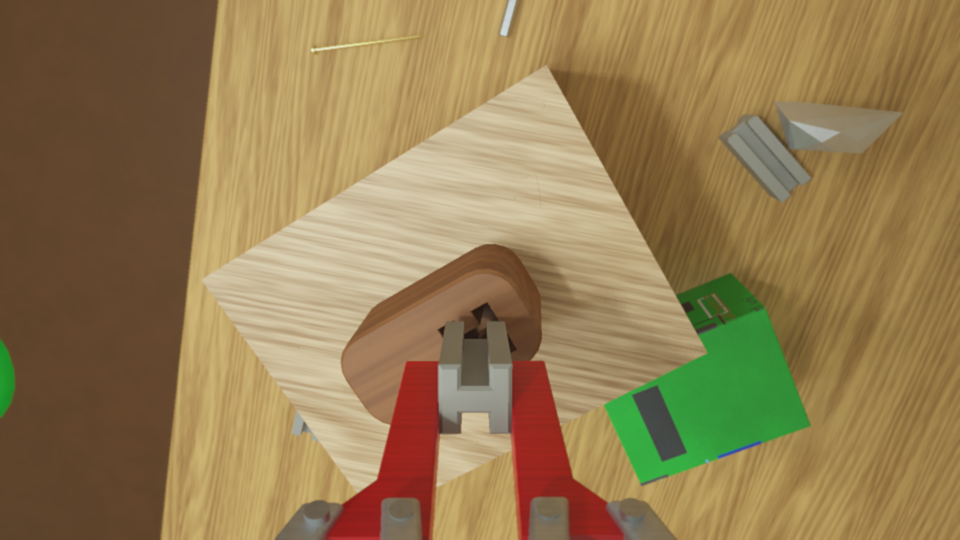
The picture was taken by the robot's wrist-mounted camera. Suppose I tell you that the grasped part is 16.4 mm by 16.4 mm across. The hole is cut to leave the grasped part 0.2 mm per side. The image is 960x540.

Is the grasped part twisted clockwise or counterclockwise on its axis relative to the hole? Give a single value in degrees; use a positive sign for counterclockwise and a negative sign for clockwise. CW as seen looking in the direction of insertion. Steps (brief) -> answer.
Across its leading end, its midline runs from (449, 349) to (501, 348)
Matched to the hole, that would run from (453, 361) to (497, 335)
So it's rolled about 31° clockwise
Final answer: -31

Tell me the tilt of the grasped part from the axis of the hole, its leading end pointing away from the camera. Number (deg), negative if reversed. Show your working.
If it were straight, the grasped part would be seen about 24° from end-on
It's seen about 16° from end-on
Its rear end leans 24 - 16 = 8° towards the camera, so its leading end points away from the camera
Final answer: 8

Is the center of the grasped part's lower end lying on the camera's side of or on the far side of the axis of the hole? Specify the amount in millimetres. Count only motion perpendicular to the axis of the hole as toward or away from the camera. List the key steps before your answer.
Leading end at (475, 348), hole at (477, 339)
Gap along the axis ≈ 6.3 mm
Pushed straight in, it lands at (477, 340)
Its miss has a component of 0.6 px away from the camera
Scale that way ≈ 3.18 px/mm
Offset = 0.6 / 3.18 = 0.2 mm
Final answer: far side, 0.2 mm

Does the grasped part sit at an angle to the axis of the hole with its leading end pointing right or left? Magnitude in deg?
left, 3 degrees

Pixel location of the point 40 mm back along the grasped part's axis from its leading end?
(475, 400)

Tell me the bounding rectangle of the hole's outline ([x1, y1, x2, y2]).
[441, 303, 514, 374]

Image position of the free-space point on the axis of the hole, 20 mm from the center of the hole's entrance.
(471, 369)

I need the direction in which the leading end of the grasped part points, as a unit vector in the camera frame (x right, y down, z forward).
[-0.02, -0.16, 0.99]

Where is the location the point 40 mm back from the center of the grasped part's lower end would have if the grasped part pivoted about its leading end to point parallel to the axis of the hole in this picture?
(460, 419)
